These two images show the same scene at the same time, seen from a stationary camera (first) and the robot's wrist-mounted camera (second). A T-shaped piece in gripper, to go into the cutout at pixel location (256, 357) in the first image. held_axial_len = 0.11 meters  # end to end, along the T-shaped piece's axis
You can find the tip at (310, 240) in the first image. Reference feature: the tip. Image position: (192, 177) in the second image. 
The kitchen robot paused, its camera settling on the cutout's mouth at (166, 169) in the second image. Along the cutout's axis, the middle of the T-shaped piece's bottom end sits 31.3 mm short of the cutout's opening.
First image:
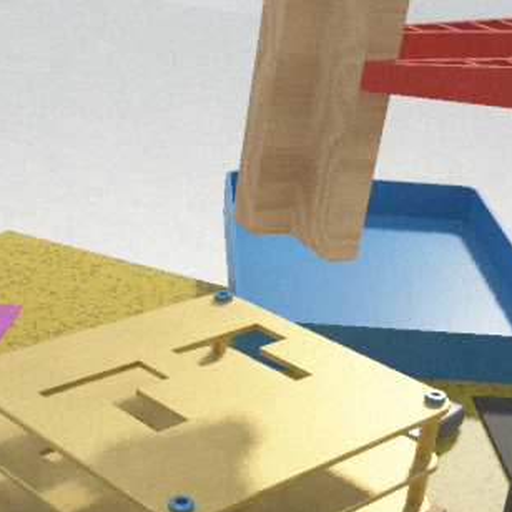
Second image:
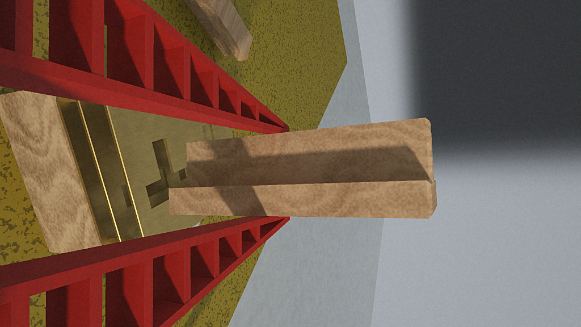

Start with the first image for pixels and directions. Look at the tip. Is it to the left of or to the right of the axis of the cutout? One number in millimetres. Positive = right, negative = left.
+11
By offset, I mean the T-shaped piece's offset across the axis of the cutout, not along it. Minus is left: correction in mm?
-11 mm
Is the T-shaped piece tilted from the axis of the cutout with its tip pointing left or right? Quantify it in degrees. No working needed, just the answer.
Left, 3°
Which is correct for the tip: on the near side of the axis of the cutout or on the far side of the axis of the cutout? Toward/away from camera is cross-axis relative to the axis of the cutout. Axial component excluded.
Far side
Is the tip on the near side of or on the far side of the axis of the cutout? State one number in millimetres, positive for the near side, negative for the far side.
-12
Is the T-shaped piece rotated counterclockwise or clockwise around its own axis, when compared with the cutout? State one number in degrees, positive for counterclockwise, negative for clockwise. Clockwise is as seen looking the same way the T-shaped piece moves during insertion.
-18
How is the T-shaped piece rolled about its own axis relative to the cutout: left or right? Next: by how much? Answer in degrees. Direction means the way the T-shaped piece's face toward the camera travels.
Left, 18°
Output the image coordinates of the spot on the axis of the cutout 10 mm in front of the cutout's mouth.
(259, 324)
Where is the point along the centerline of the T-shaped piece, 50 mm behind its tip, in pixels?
(345, 52)
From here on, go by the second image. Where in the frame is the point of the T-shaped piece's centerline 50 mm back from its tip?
(282, 172)
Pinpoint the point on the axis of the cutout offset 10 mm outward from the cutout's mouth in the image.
(179, 168)
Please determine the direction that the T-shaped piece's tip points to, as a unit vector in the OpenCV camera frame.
[-0.90, 0.05, 0.43]
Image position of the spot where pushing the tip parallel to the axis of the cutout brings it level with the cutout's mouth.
(144, 178)
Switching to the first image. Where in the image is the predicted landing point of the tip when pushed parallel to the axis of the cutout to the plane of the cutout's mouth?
(297, 343)
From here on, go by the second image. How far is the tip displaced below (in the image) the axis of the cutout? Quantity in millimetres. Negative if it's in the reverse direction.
+5
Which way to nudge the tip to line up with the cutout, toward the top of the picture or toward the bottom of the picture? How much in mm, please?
Up, 5 mm
